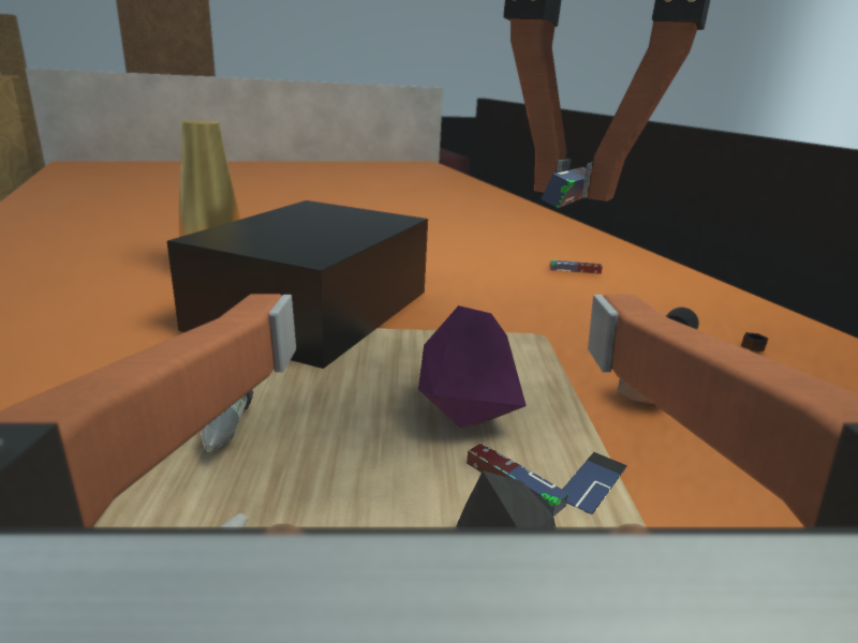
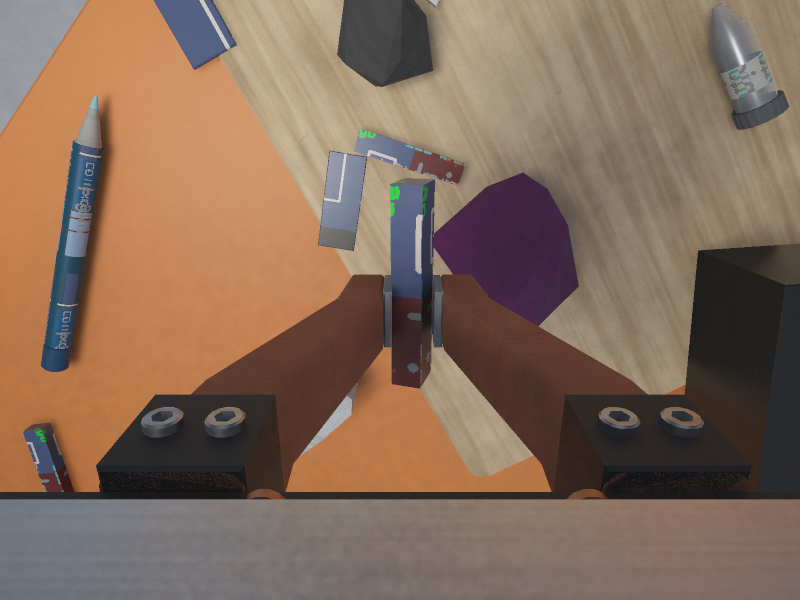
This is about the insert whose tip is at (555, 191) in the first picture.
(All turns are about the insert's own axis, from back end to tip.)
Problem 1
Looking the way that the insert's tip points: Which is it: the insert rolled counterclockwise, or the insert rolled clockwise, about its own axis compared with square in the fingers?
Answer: counterclockwise

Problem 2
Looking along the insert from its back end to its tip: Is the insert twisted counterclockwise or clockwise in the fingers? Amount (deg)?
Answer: counterclockwise, 18°

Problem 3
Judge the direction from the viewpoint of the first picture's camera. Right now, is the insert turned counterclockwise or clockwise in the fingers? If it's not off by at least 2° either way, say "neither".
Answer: clockwise
